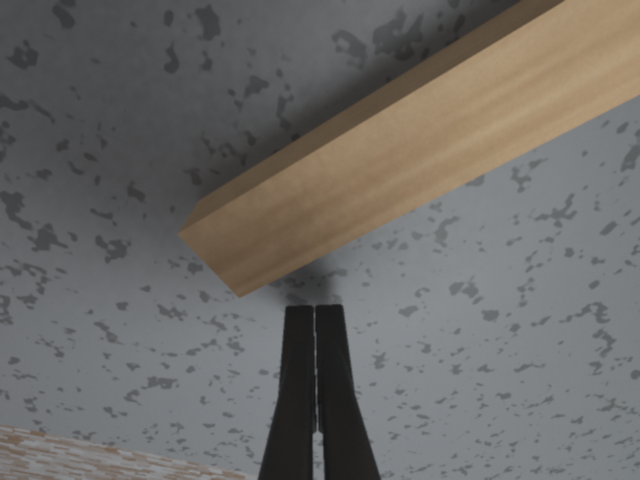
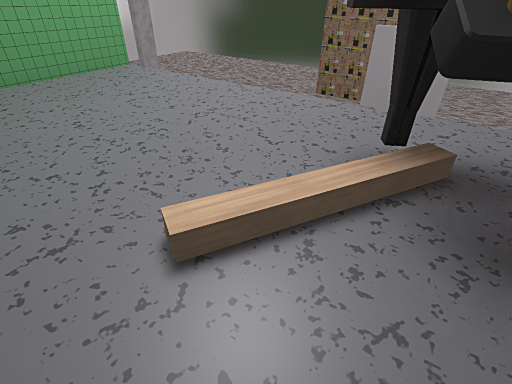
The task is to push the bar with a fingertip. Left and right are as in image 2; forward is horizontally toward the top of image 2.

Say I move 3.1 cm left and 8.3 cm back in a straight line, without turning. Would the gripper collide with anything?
Yes.
